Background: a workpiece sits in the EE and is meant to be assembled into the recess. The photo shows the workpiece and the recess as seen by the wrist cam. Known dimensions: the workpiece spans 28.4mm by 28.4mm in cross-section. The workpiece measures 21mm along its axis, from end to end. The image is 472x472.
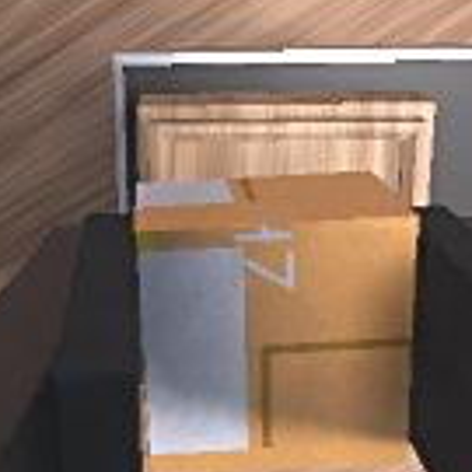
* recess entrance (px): x=283, y=255
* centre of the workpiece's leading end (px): x=255, y=287
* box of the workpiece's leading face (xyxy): [135, 170, 370, 395]
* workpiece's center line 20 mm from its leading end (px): x=277, y=351
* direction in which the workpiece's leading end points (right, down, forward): [-0.01, -0.34, 0.94]
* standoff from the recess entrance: 30 mm
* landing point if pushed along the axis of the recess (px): x=246, y=223

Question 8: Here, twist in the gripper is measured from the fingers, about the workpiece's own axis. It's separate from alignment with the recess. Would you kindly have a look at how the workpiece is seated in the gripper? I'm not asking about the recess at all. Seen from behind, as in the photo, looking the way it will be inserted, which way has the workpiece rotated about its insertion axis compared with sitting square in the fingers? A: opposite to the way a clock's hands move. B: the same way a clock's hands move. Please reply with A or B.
A

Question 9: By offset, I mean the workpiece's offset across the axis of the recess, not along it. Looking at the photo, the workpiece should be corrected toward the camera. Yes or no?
No

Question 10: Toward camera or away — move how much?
6 mm away from the camera.

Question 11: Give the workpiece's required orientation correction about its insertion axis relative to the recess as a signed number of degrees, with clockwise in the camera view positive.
2°

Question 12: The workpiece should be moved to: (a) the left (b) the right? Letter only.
b
